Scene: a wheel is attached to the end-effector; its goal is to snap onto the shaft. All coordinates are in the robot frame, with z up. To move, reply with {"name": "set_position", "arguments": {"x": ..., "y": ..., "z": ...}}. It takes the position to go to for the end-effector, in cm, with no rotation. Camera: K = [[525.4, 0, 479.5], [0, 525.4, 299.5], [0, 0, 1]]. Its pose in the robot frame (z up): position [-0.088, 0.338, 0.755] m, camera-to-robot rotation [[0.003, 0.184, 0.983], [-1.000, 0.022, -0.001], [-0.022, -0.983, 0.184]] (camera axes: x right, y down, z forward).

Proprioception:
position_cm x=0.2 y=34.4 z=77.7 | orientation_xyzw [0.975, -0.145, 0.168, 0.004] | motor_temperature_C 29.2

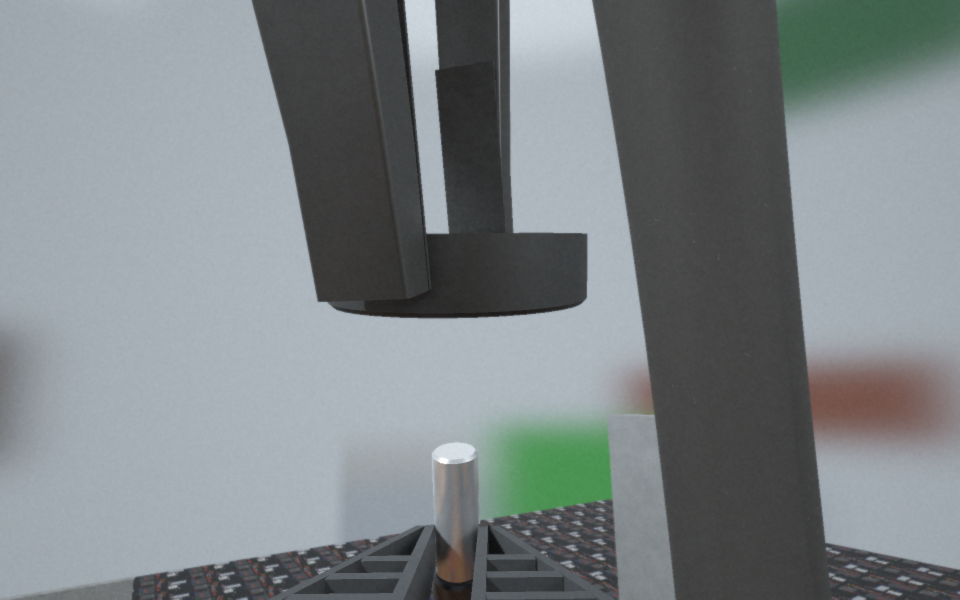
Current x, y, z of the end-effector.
x=0.2 y=34.4 z=77.7
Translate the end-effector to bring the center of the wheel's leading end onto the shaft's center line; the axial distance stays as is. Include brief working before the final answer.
Now at x=0.2 y=34.4 z=77.7
Move by x=0.4 y=0.2 z=0.1
x: 0.2 + 0.4 = 0.6
y: 34.4 + 0.2 = 34.6
z: 77.7 + 0.1 = 77.8
So: {"name": "set_position", "arguments": {"x": 0.6, "y": 34.6, "z": 77.8}}
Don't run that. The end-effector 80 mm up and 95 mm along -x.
{"name": "set_position", "arguments": {"x": -9.3, "y": 34.4, "z": 85.7}}
